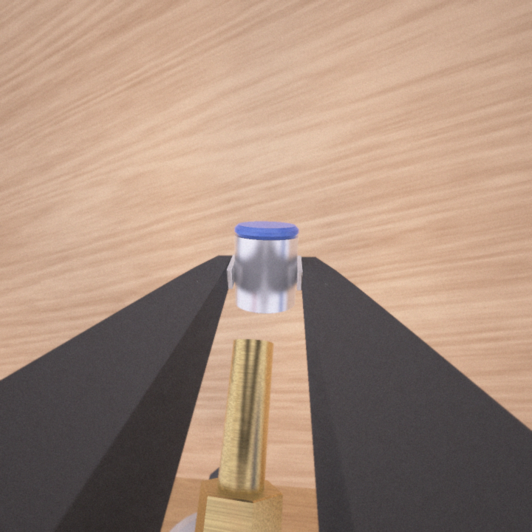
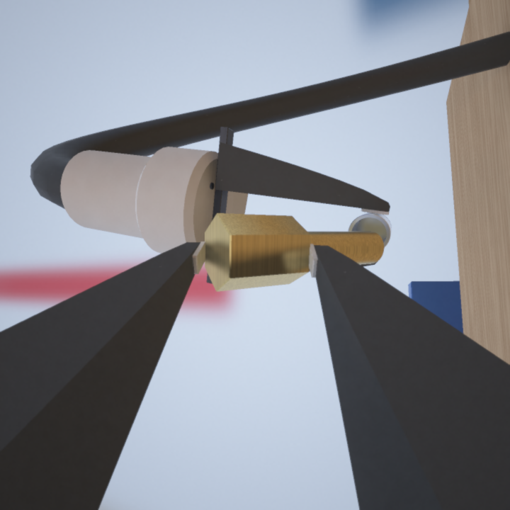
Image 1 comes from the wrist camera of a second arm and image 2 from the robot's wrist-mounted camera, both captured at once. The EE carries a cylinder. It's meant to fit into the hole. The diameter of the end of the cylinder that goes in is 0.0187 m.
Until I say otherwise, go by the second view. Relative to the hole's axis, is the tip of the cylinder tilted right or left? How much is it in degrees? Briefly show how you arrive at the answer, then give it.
Tip at [370, 247]
50 mm back along its center line: [301, 250]
If it were straight, that would be at [360, 264]
The difference has a component of 63.5 px left
At about 2.18 px/mm, that's 63.5 / 2.18 = 29.1 mm
Its back end leans asin(29.1 / 50) = 36° that way, so its tip points right
=> 36° right
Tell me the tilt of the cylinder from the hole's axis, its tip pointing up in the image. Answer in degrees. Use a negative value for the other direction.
-3
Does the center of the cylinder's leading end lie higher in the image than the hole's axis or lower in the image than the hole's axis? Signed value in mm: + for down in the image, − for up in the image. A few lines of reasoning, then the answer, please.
Tip at [370, 247], hole at [368, 234]
Gap along the axis ≈ 21.4 mm
Pushed straight in, it lands at [373, 242]
Its miss has a component of 8.4 px down in the image
Scale that way ≈ 1.54 px/mm
Offset = 8.4 / 1.54 = 5.5 mm
=> 5.5
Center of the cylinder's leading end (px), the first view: [253, 342]
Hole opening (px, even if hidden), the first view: [265, 302]
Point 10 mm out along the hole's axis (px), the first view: [264, 323]
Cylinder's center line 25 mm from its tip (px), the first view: [248, 401]
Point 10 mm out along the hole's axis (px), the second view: [367, 235]
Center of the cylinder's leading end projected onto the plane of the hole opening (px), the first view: [254, 298]
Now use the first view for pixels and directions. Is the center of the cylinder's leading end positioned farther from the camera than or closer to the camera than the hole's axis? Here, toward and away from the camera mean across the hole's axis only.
Farther
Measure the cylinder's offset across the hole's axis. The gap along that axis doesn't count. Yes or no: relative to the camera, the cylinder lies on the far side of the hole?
Yes
